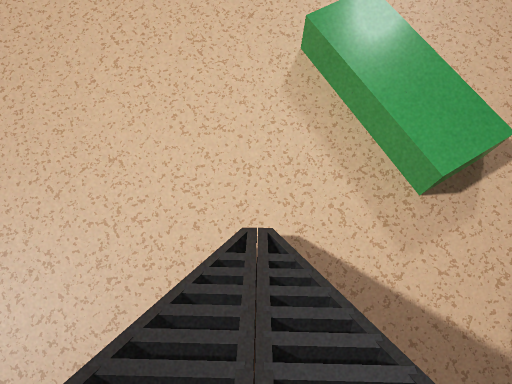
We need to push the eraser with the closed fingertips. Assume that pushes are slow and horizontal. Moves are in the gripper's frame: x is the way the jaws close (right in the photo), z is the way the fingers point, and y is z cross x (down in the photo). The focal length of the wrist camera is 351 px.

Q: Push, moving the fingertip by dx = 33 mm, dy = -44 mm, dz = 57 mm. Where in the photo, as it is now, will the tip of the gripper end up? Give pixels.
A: (368, 22)

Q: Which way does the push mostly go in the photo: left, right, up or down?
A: up

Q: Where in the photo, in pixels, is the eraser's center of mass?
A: (394, 85)

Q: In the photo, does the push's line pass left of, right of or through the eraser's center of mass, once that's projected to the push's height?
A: Left of it

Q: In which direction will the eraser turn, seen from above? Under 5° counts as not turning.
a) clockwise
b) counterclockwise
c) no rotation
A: a

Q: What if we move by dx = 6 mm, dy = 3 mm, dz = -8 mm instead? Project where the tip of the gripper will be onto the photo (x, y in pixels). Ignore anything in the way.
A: (283, 281)
